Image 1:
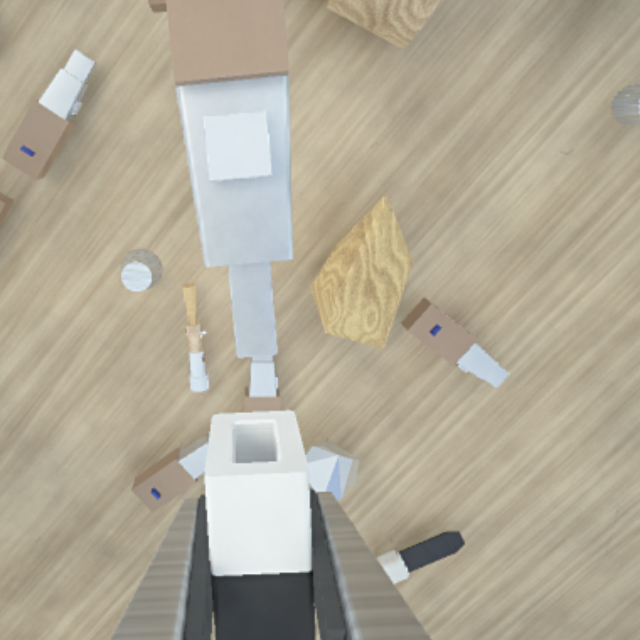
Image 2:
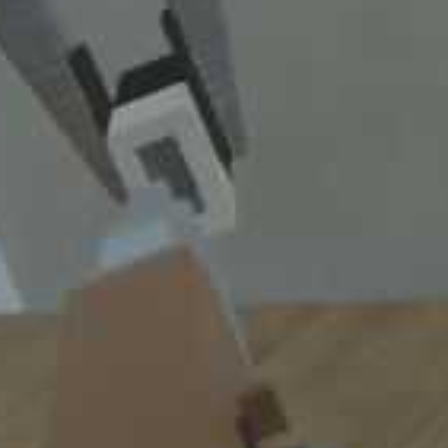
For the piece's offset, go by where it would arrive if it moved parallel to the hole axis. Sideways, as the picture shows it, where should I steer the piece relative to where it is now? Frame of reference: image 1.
Further left
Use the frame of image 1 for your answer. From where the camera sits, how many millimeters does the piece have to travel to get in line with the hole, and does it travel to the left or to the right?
1 mm, to the left
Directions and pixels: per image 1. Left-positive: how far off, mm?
-1 mm
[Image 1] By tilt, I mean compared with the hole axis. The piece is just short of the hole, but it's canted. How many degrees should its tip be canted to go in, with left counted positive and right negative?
+2°
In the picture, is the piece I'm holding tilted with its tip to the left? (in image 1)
No
